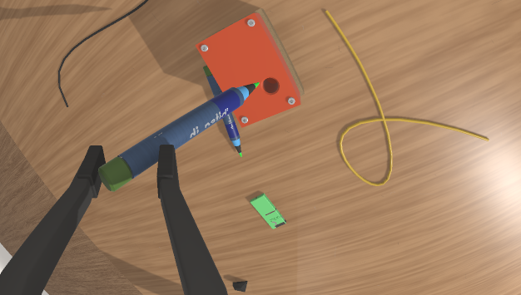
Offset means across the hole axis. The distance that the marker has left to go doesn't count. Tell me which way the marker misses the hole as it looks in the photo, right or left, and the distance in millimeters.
Left, 5.1 millimeters
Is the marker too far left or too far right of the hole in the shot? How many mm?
Left, 5.1 mm
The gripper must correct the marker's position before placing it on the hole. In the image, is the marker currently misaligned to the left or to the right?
To the left
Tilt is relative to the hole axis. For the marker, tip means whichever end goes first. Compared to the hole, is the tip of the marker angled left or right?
Right.
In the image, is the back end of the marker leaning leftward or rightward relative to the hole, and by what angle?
Leftward, 26°
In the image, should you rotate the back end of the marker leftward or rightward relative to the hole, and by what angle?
Rightward, 26°
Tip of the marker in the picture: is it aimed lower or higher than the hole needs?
higher
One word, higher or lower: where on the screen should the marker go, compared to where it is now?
lower
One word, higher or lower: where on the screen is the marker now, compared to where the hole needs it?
higher
